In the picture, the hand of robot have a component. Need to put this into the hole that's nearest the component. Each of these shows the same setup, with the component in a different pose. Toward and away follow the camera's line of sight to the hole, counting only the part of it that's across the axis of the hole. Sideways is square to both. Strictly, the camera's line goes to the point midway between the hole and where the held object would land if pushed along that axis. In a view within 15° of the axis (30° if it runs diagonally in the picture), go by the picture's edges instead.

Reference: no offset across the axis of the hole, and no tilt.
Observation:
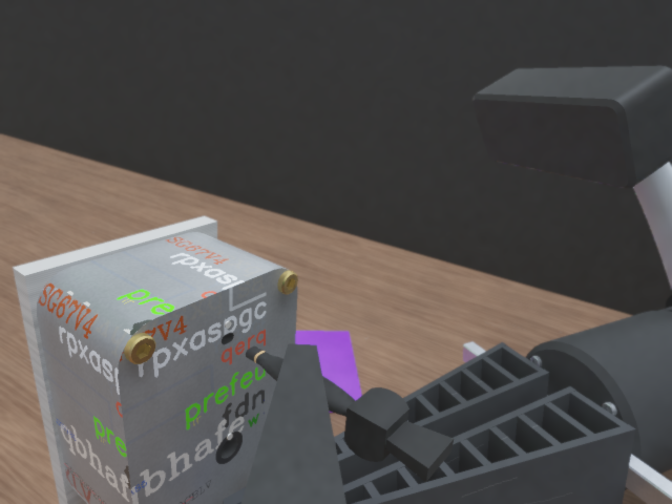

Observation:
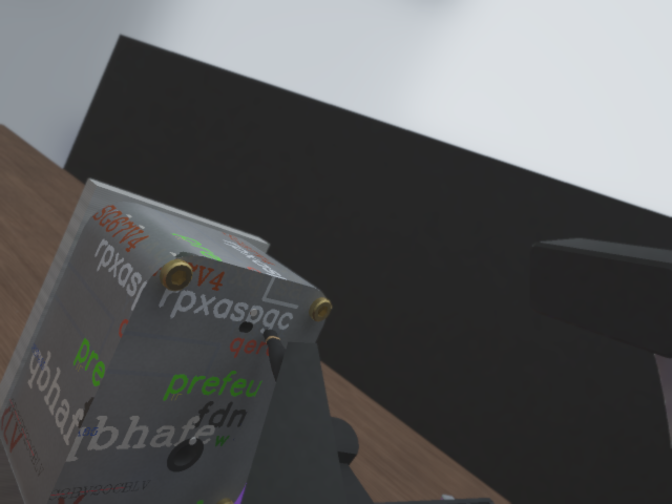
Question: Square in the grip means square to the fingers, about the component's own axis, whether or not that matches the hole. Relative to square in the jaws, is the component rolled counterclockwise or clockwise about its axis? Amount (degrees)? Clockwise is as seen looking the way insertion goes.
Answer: Clockwise, 28°
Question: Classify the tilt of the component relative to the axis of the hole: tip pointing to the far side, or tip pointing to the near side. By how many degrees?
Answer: Far side, 9°
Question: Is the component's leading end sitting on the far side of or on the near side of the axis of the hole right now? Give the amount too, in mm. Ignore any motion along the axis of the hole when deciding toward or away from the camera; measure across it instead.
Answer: Far side, 8 mm
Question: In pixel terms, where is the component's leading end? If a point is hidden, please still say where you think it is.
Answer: (269, 333)
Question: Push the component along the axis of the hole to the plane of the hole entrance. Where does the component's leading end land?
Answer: (268, 332)
